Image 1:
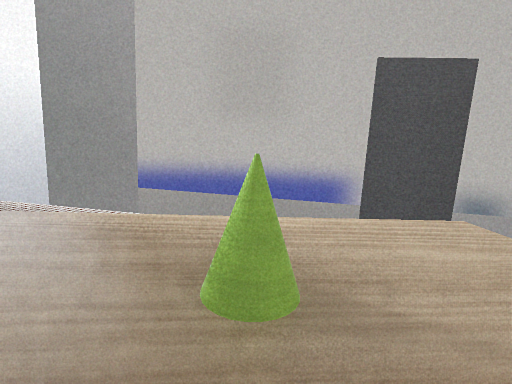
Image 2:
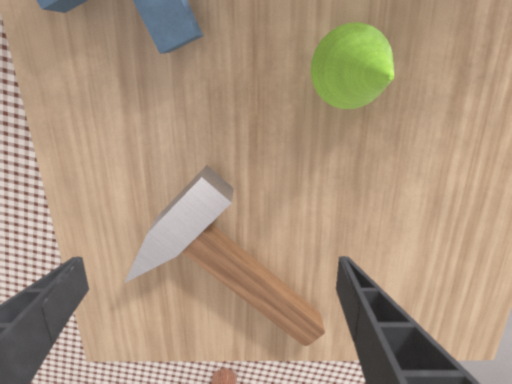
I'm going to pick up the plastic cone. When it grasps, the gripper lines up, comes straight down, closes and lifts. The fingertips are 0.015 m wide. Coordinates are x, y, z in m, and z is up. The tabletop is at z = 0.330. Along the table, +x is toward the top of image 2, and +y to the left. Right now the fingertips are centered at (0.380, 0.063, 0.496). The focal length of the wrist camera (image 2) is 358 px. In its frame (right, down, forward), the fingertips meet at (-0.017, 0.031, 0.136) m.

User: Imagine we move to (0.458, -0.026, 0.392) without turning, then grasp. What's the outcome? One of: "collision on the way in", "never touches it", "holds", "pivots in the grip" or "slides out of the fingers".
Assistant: slides out of the fingers

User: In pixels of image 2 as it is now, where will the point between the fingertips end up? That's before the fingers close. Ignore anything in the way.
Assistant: (383, 48)

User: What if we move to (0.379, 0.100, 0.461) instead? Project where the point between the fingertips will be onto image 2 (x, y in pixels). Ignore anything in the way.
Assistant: (141, 231)

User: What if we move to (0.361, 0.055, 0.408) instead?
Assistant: (241, 216)

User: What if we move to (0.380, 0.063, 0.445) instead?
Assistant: (222, 214)

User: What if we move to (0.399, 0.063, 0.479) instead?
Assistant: (214, 208)
